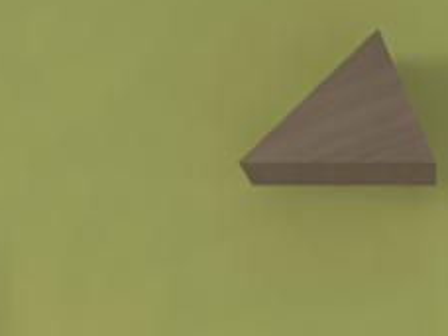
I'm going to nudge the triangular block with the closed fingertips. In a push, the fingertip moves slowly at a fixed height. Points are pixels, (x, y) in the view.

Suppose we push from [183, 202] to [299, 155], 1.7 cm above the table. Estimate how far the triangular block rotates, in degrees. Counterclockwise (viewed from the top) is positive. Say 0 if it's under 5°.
0
